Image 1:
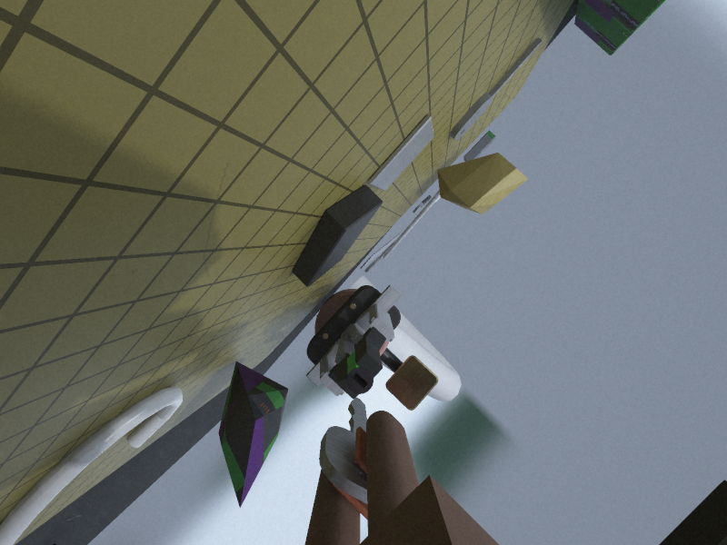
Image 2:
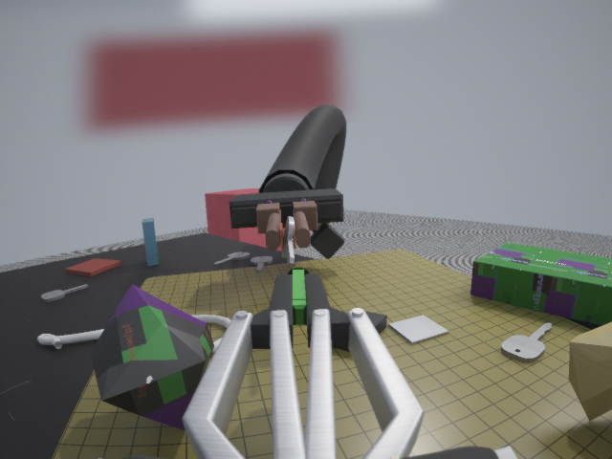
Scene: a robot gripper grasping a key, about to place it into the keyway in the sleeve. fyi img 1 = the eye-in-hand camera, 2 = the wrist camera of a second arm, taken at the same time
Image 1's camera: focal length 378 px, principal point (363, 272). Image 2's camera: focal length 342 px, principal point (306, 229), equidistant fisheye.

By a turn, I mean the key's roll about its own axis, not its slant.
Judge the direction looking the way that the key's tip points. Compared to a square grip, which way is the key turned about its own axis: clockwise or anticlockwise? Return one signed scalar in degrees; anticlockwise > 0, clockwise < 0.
14
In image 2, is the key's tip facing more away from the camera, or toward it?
toward
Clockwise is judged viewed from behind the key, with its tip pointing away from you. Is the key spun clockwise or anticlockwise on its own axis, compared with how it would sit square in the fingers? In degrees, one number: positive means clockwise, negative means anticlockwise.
-14
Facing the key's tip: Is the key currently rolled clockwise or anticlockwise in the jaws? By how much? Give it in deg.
clockwise, 14°
